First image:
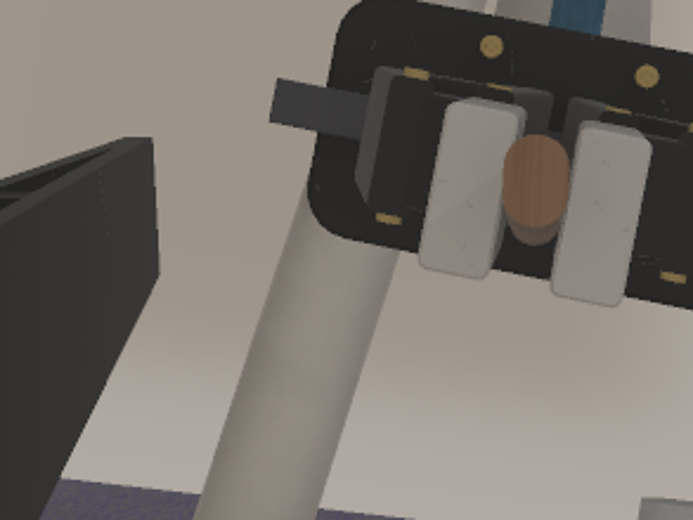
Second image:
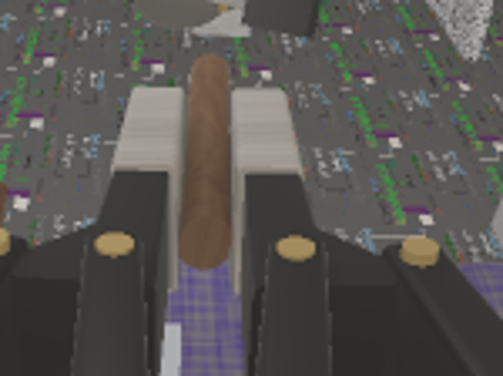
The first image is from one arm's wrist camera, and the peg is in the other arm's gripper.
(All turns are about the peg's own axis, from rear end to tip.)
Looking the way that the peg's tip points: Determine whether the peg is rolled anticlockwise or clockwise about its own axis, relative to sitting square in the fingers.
clockwise
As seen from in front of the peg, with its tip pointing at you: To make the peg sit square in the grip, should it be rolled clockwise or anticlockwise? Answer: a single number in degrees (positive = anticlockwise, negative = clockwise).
-8.3
